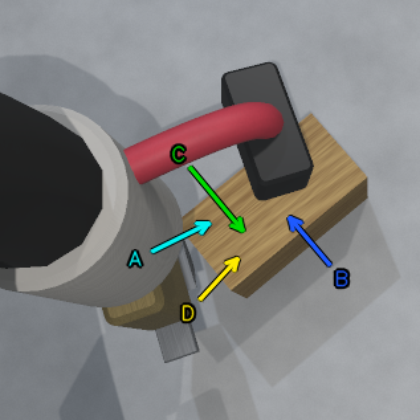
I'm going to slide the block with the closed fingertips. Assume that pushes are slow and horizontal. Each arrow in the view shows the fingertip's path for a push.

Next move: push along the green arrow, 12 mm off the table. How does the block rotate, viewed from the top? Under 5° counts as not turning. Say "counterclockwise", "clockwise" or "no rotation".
counterclockwise
